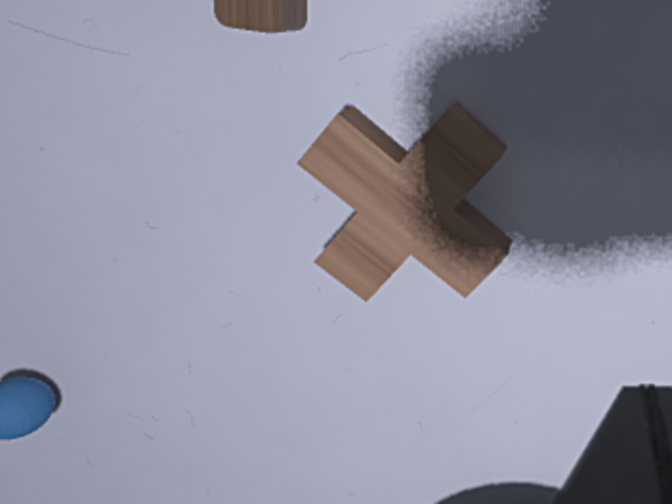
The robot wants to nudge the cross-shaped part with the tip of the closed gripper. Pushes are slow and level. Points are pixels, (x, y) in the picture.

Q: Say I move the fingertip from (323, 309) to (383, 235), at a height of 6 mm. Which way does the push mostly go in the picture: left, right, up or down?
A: up

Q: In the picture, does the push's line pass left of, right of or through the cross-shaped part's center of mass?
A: Through it

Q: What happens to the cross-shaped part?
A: It slides along with almost no turn.
